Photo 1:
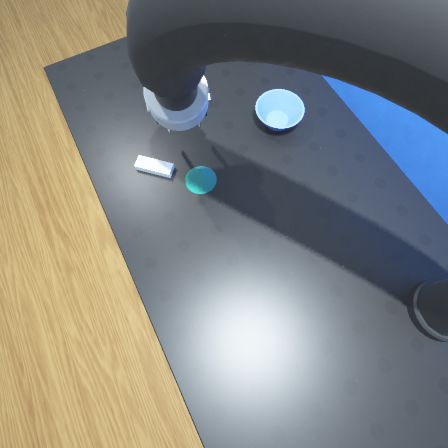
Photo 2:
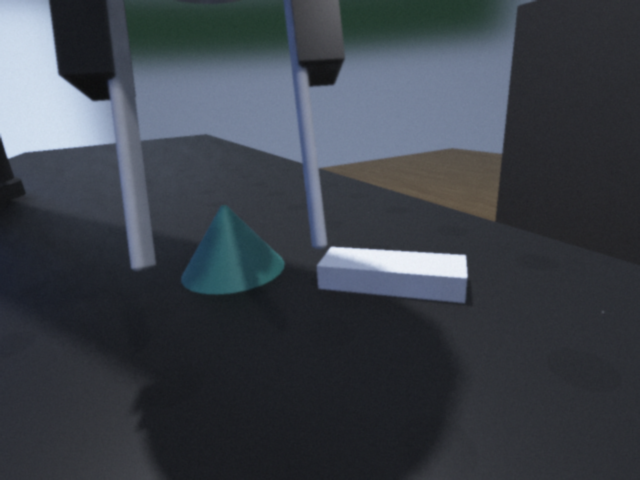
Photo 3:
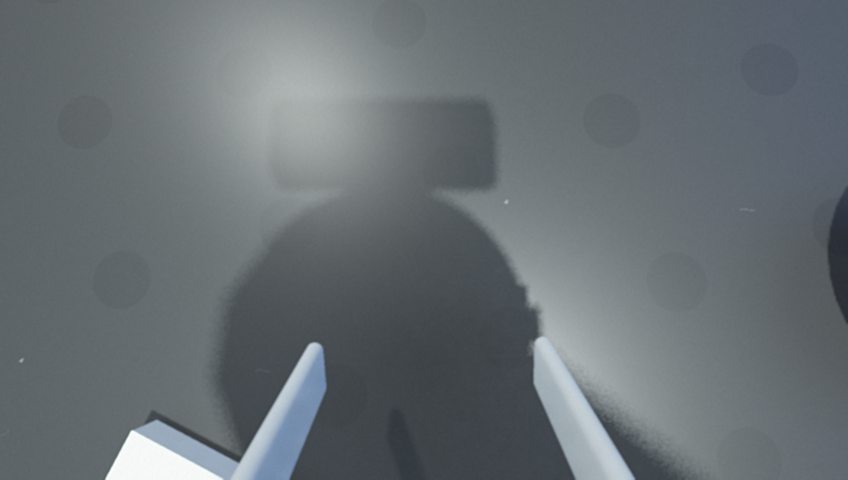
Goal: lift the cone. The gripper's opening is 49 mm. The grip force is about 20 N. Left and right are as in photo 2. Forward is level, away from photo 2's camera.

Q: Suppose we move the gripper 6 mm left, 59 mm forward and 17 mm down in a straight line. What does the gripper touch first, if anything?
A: Nothing
